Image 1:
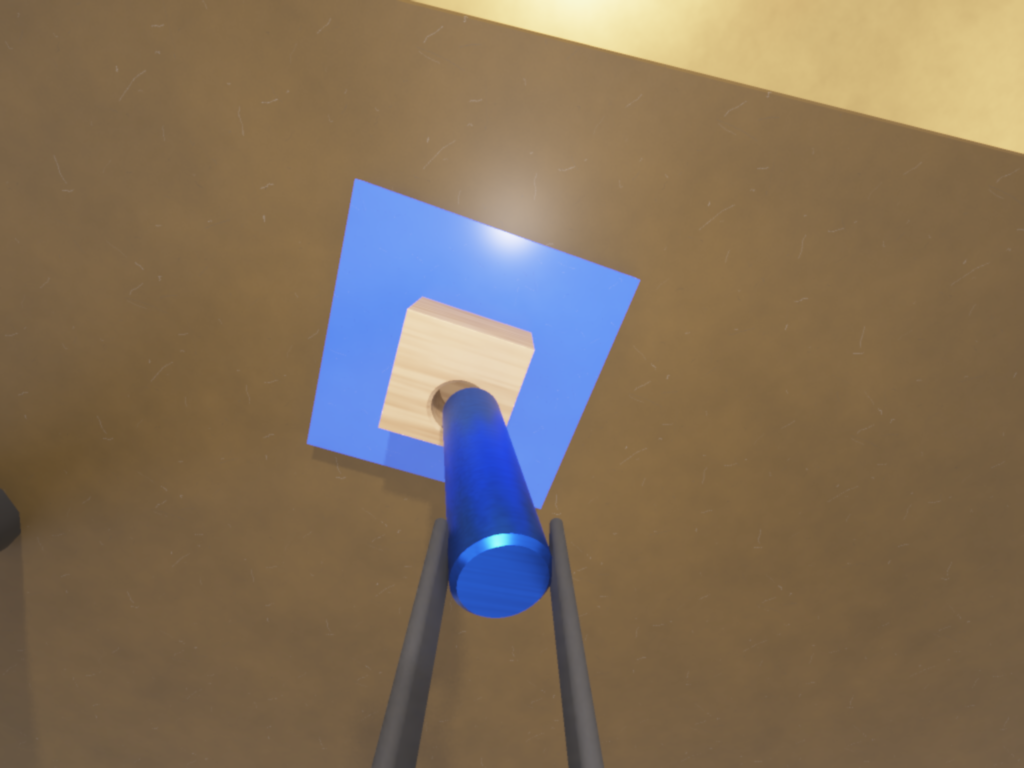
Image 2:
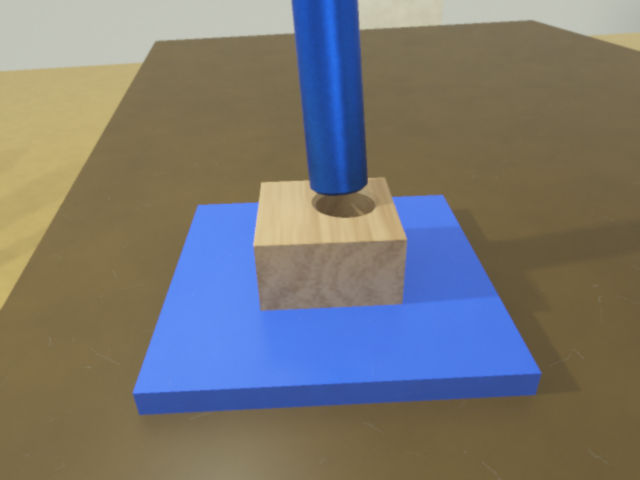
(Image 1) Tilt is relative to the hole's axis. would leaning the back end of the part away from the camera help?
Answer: yes
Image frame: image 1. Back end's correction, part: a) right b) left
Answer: b
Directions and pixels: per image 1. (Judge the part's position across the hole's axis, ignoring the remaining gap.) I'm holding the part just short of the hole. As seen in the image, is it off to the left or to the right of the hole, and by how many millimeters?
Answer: To the right, 6.6 mm
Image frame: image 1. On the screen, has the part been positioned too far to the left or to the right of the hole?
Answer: It has been positioned too far to the right.
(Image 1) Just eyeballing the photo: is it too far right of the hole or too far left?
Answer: It's too far right.
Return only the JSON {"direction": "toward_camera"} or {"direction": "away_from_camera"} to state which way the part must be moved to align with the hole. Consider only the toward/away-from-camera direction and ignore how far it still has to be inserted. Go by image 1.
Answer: {"direction": "away_from_camera"}
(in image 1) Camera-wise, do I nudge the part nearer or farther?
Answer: farther
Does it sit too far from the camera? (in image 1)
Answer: No.
